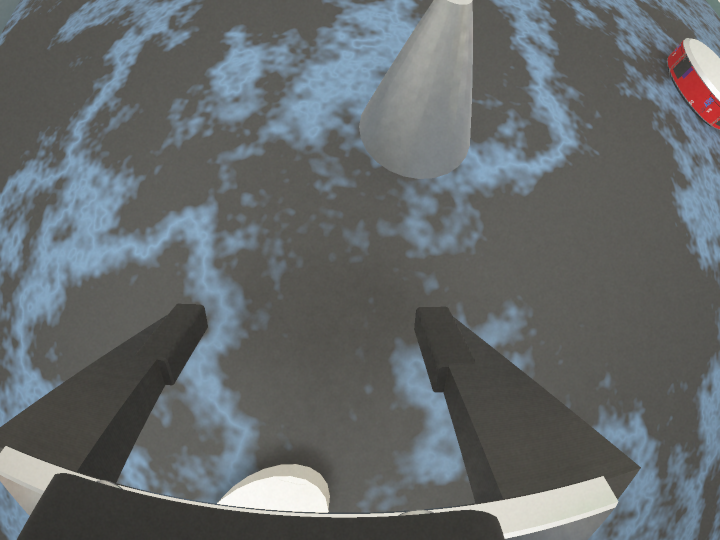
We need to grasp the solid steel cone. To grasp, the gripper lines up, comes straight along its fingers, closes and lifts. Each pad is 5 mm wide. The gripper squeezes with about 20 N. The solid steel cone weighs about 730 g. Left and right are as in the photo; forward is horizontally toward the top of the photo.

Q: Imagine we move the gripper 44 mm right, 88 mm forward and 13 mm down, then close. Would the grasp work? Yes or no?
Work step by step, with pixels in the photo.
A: Open fingertips: [363, 87] and [503, 99]
Their height above the table: 47 mm
Way in: clear.
The fingers overlap it by 5 mm from their tips.
They meet a corner or a slope.
That's too steep for friction to hold.
Answer: No

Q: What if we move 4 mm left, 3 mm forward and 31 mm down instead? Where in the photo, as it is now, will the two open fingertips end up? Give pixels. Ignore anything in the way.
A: [226, 316] and [385, 318]

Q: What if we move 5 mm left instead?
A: [191, 315] and [397, 319]
